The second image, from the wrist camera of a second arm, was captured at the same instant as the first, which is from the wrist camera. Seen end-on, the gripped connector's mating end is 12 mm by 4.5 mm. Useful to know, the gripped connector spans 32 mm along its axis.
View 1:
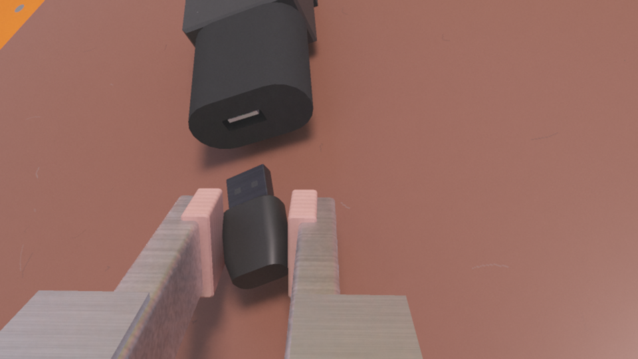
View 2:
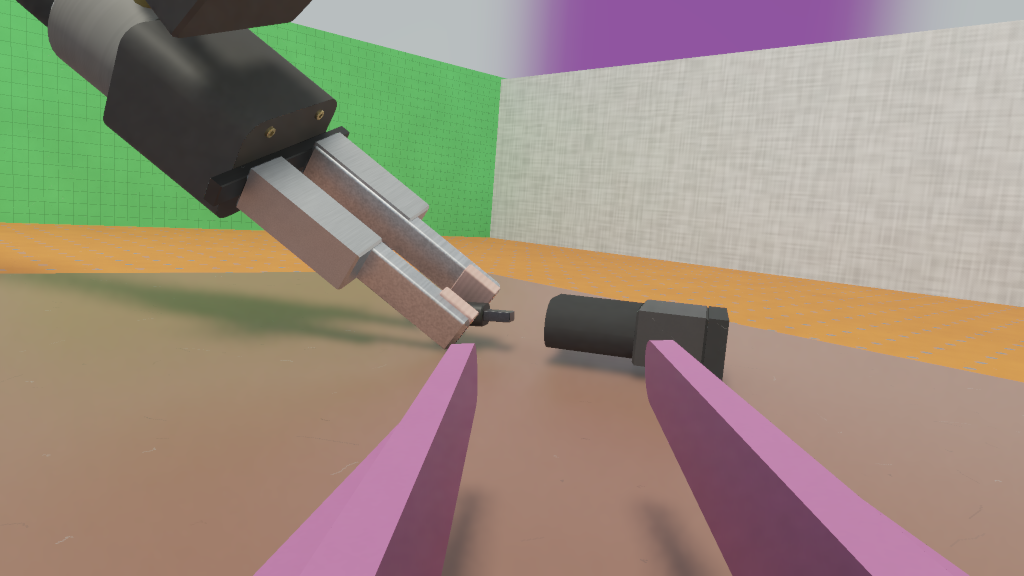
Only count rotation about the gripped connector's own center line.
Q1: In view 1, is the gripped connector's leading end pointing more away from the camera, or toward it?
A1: away
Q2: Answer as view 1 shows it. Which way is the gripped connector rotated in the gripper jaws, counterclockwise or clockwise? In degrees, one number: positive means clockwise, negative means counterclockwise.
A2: -25
